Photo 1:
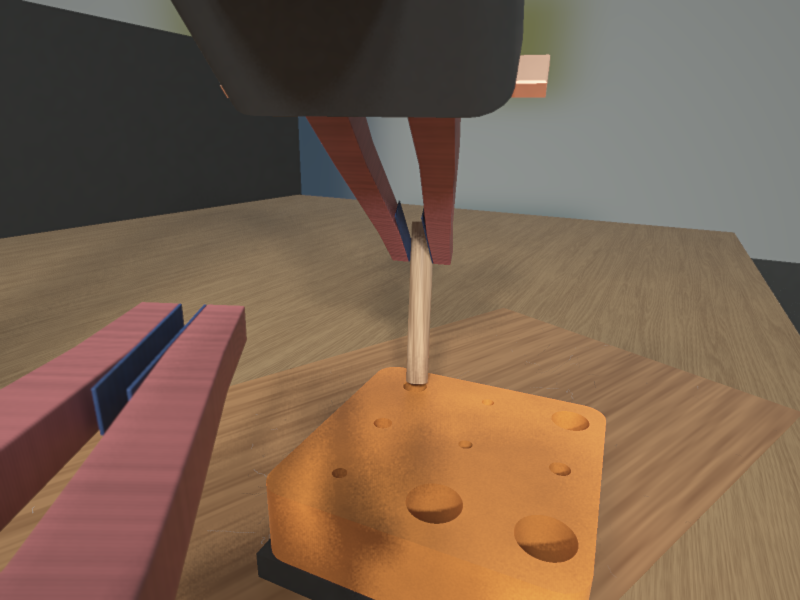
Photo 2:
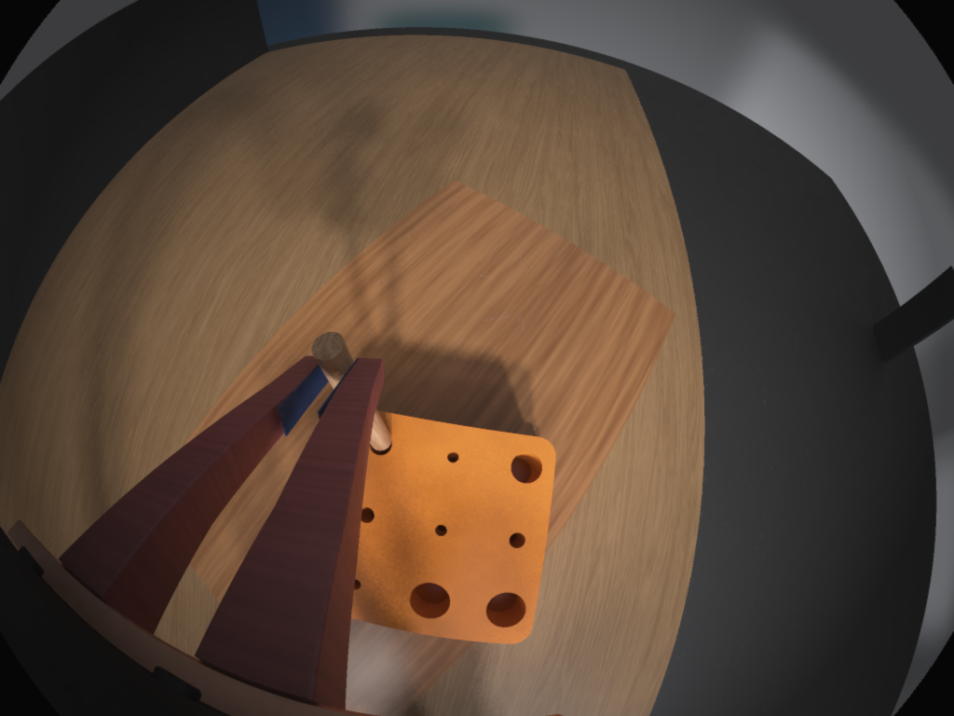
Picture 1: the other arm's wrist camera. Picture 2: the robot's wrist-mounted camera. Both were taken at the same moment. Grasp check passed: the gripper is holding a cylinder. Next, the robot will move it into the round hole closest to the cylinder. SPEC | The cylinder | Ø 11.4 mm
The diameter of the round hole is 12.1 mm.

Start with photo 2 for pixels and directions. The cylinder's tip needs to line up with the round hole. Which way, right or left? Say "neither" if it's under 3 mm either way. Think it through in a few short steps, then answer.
Tip at (380, 440), round hole at (380, 443)
Gap along the axis ≈ 2.5 mm
Pushed straight in, it lands at (381, 441)
Its miss has a component of 1.1 px right
Scale that way ≈ 1.83 px/mm
Offset = 1.1 / 1.83 = 0.6 mm
So: neither

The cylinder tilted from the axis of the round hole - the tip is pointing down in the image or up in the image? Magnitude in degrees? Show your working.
Tip at (380, 440)
50 mm back along its center line: (354, 394)
If it were straight, that would be at (354, 417)
The difference has a component of 23.8 px up in the image
At about 2.47 px/mm, that's 23.8 / 2.47 = 9.6 mm
Its tail end leans asin(9.6 / 50) = 11° that way, so its tip points down in the image
So: down, 11°

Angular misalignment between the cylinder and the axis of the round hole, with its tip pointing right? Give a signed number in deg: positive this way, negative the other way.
2

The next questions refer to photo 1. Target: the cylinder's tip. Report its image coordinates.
(416, 380)

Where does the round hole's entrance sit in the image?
(414, 386)

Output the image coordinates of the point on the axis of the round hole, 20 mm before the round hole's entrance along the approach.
(416, 351)

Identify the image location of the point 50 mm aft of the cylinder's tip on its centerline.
(420, 286)

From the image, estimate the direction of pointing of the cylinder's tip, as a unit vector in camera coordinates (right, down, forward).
[-0.03, 0.99, 0.13]

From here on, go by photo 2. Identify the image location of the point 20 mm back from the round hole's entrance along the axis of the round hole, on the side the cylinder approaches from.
(372, 436)

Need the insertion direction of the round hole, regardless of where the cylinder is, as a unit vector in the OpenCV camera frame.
[-0.06, 0.40, 0.91]

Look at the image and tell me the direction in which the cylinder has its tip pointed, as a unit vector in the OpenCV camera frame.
[-0.03, 0.57, 0.82]

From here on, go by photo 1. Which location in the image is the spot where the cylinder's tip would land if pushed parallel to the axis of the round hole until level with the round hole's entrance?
(416, 385)
